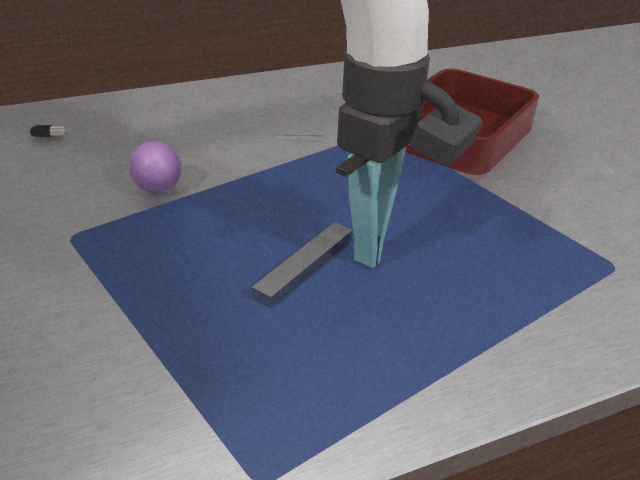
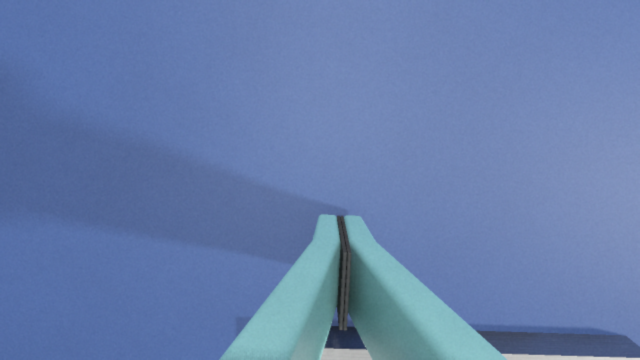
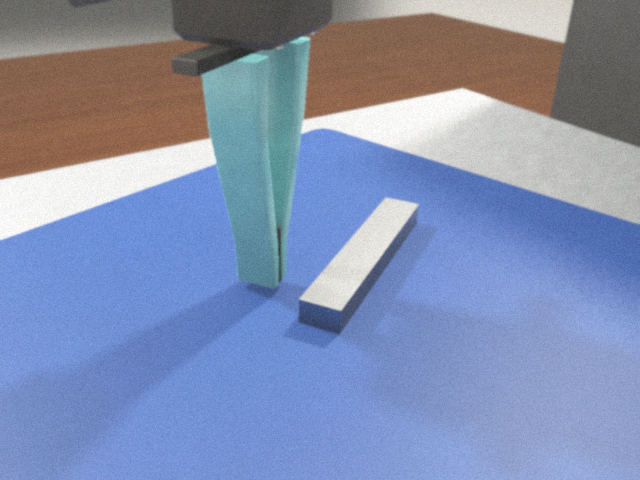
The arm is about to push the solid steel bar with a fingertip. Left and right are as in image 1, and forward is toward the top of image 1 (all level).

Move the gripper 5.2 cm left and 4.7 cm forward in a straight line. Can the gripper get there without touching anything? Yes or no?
No
